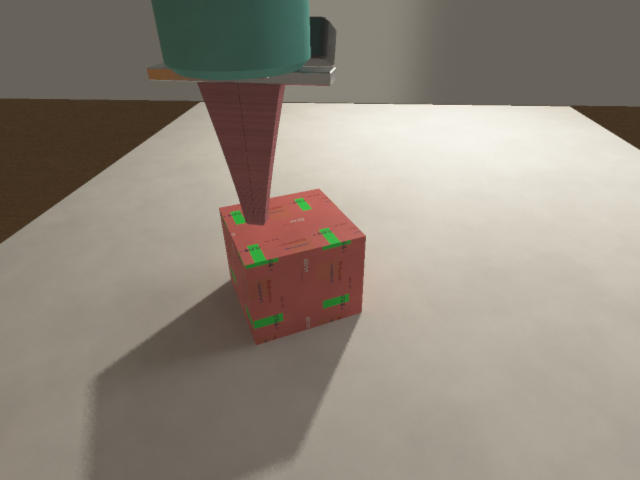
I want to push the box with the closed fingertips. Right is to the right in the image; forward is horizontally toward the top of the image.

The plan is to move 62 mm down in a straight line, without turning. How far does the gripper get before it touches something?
About 25 mm
